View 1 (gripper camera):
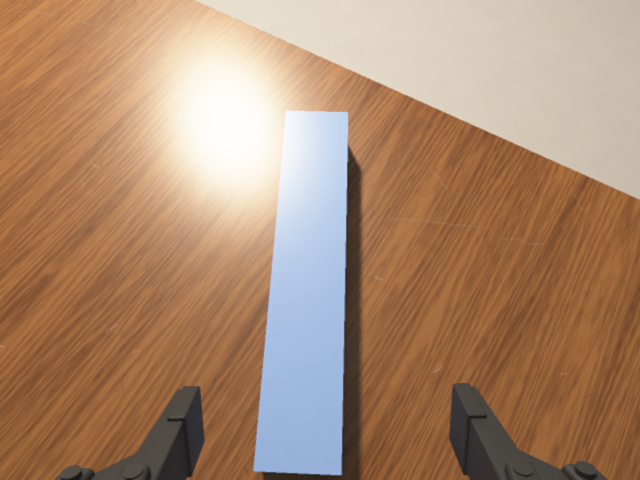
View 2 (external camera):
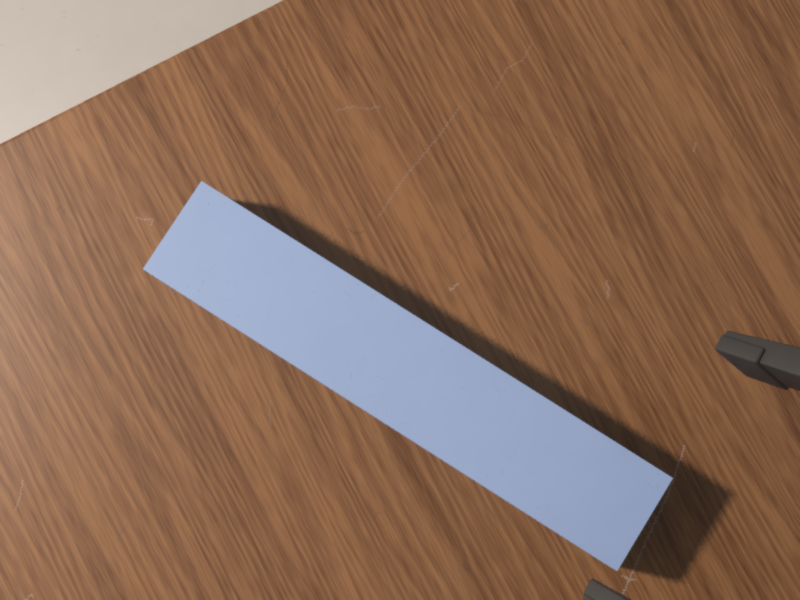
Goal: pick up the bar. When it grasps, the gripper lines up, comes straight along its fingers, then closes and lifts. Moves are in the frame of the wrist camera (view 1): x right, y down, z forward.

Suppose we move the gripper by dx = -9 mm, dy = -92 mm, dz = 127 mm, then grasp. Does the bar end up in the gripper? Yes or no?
No

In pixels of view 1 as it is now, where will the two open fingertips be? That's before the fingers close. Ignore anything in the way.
(241, 182) and (377, 180)

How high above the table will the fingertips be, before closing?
43 mm

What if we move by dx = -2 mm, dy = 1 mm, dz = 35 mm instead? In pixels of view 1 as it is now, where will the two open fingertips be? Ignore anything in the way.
(219, 383) and (421, 382)

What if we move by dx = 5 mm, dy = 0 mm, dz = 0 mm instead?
(217, 413) and (465, 411)

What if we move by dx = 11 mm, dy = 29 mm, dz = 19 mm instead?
(246, 472) and (466, 470)

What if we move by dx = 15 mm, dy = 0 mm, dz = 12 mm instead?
(254, 400) and (483, 398)

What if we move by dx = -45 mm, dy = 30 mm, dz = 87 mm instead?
(156, 410) and (315, 408)

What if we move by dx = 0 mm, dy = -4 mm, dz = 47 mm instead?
(229, 364) and (420, 362)
